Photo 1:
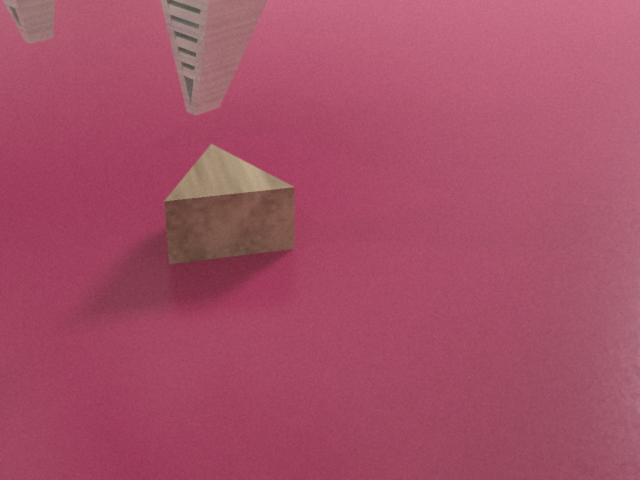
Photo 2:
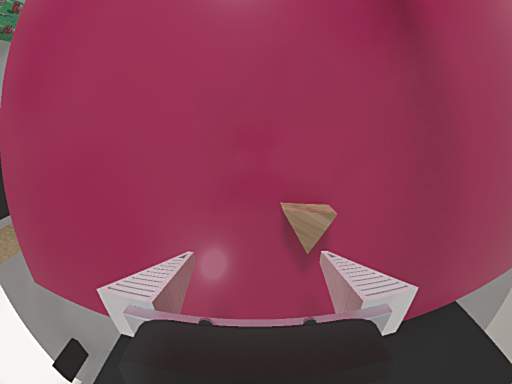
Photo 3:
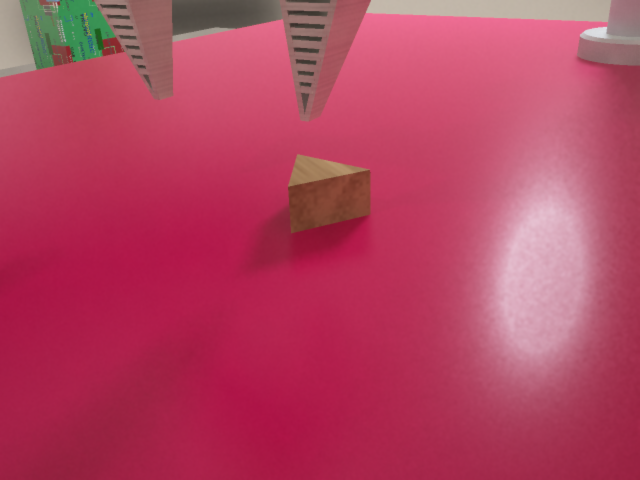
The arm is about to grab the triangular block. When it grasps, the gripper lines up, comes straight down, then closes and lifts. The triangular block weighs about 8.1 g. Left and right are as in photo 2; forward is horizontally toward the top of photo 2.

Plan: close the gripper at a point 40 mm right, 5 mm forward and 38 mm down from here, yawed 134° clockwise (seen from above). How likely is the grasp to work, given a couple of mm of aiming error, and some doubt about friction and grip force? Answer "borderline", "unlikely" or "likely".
likely
